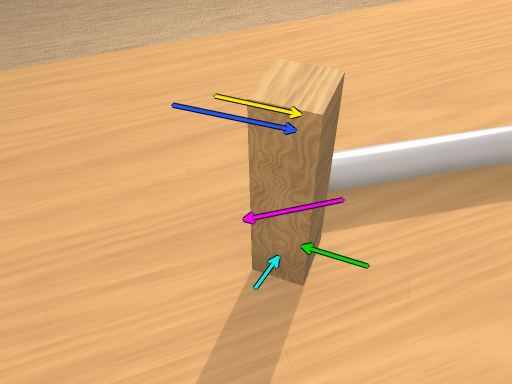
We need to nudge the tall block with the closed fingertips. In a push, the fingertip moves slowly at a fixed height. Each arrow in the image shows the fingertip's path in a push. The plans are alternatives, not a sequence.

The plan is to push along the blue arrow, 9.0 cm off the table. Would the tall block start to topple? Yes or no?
Yes

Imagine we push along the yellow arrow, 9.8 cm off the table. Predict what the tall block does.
It starts to tip over.
